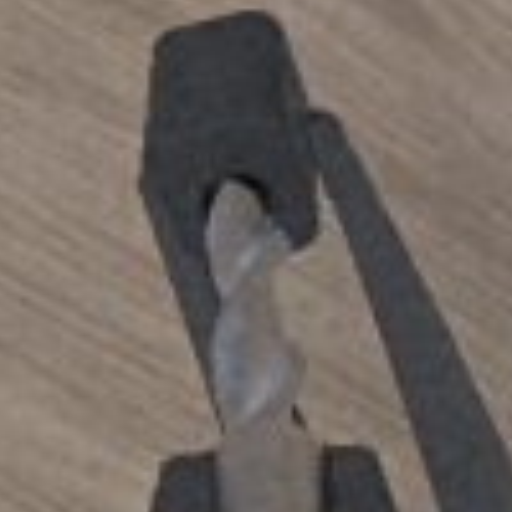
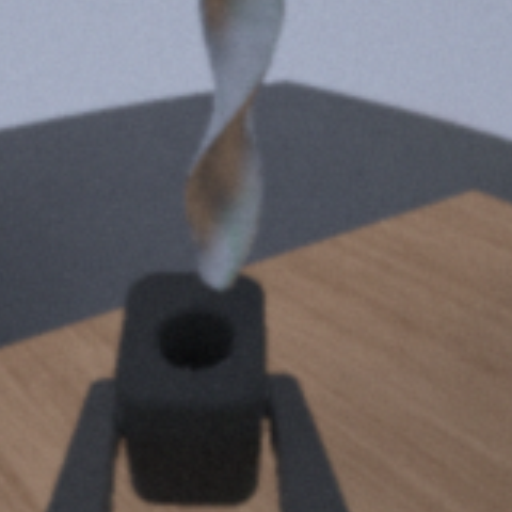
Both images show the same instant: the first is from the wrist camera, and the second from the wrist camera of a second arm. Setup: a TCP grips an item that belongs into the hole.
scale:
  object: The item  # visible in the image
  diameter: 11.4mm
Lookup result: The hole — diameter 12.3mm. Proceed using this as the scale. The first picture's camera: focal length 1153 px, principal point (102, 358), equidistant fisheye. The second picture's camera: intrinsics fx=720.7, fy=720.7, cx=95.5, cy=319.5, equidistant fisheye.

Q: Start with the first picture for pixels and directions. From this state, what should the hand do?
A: Swing the item's tail end 3° left and 15° to the far side, pivoting on its leading end. Shift the item 1 mm left and 7 mm to the far side. Then slide it straight in.
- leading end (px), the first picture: (245, 210)
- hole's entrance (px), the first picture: (239, 206)
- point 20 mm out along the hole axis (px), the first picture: (238, 302)
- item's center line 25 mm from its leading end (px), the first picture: (254, 305)
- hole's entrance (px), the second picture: (196, 337)
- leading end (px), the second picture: (214, 270)
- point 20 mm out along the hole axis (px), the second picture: (191, 236)
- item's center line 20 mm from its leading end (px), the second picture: (228, 145)
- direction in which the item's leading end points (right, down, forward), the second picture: [-0.02, 0.84, 0.54]
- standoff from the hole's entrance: 8 mm
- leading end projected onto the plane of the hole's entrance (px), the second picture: (215, 309)
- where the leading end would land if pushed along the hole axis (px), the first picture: (245, 173)

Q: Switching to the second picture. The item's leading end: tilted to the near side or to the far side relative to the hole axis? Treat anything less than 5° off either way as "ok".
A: near side
